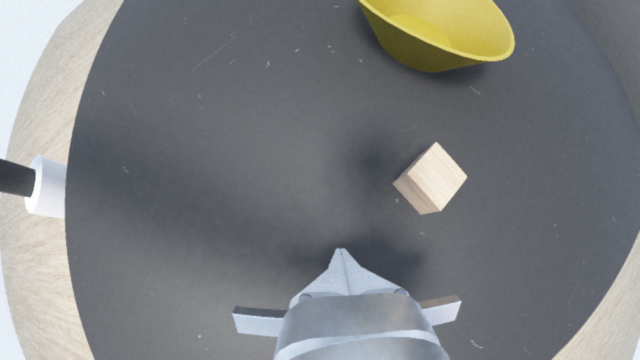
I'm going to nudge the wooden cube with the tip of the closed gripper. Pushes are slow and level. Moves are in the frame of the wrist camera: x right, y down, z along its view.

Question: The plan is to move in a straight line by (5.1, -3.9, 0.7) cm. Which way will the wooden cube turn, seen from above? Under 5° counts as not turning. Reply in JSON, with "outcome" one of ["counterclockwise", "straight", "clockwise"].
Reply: {"outcome": "straight"}

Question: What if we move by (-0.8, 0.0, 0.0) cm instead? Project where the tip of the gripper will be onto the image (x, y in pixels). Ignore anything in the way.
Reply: (328, 253)

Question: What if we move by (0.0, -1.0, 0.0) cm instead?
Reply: (340, 238)

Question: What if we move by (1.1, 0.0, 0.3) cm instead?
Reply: (356, 251)

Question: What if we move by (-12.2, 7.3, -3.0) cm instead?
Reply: (169, 344)

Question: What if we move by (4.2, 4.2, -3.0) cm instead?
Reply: (411, 327)
